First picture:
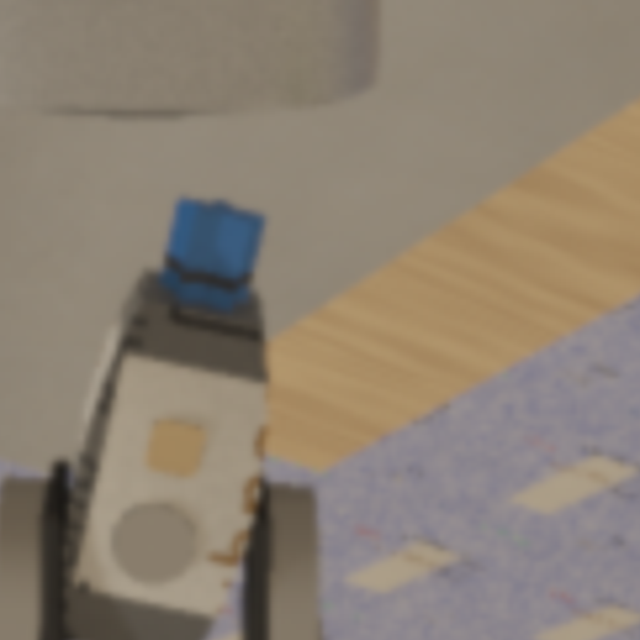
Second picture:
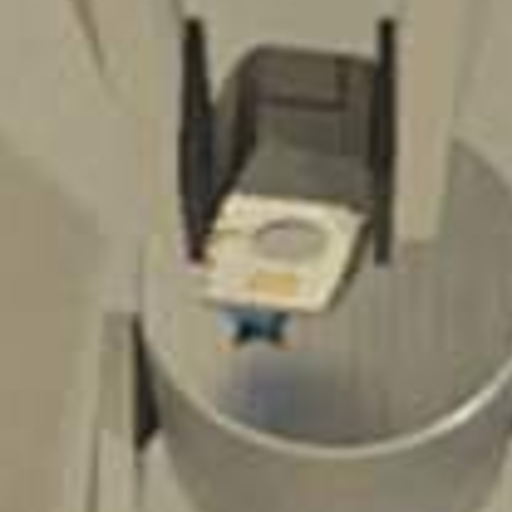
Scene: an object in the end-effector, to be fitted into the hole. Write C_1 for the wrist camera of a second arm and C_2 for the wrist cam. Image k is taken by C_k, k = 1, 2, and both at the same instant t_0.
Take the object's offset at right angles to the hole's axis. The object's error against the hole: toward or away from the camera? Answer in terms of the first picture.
Toward

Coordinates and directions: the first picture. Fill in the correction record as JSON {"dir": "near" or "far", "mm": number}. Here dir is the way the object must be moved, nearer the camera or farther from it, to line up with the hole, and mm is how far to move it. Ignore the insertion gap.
{"dir": "far", "mm": 3}

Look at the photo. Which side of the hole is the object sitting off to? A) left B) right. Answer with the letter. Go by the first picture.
B

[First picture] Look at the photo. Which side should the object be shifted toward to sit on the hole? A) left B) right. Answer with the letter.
A

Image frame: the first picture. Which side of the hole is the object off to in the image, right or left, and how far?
Right, 1 mm

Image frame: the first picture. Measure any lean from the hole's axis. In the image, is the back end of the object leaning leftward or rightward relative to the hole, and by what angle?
Leftward, 11°
